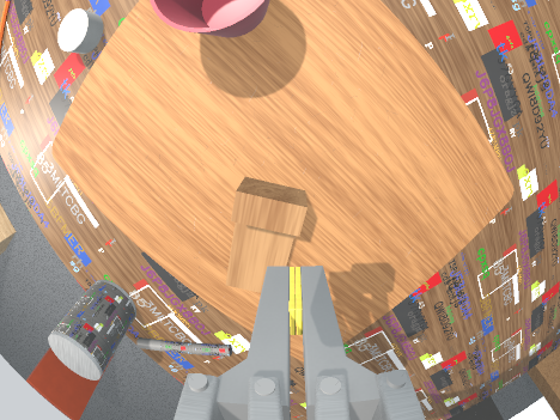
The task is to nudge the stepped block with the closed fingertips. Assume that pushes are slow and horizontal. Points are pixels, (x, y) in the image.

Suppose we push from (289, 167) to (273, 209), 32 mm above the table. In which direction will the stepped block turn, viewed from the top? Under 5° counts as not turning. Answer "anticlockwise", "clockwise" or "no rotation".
no rotation
